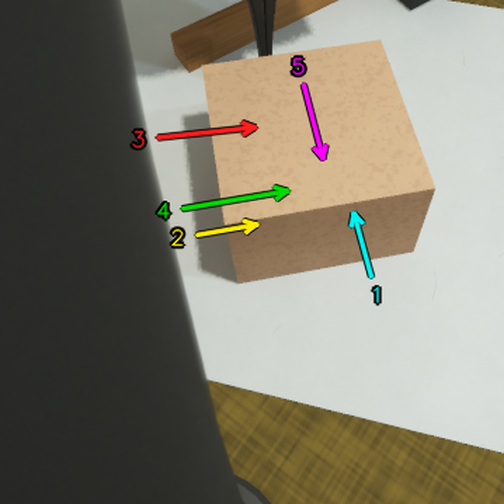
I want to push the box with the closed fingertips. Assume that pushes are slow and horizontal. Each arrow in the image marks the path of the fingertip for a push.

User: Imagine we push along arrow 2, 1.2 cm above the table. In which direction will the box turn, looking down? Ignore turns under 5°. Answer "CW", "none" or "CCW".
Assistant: CCW
